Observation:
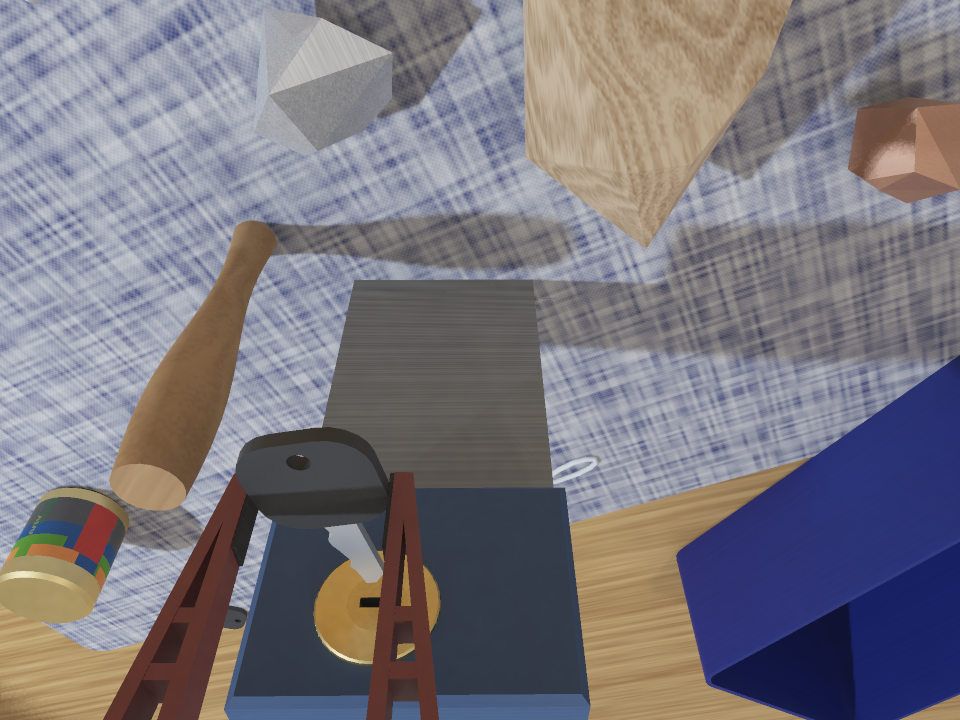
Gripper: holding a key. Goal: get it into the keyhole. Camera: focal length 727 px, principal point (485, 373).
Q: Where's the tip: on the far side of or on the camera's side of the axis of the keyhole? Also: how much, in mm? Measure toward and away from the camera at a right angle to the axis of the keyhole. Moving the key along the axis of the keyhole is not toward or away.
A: Camera's side, 0.5 mm
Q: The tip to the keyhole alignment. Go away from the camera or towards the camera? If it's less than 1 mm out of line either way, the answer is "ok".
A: ok
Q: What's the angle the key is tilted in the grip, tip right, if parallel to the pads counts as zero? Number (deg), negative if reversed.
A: 11
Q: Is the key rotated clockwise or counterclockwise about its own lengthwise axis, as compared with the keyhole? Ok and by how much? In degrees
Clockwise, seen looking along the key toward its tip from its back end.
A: 0 degrees
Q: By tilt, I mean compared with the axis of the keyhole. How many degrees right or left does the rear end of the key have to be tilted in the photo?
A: 11° right.
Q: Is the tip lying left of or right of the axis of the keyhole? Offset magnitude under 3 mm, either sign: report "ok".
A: ok
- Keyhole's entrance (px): (377, 602)
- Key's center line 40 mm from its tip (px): (299, 455)
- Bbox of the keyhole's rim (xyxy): [359, 597, 395, 607]
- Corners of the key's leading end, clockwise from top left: (367, 574), (377, 573), (376, 582), (366, 583)
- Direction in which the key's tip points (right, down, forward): [0.19, 0.70, 0.69]
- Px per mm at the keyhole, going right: 4.8
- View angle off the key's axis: 35 degrees
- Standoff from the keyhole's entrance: 10.0 mm
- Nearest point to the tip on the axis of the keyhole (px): (372, 575)
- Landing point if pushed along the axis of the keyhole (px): (376, 604)
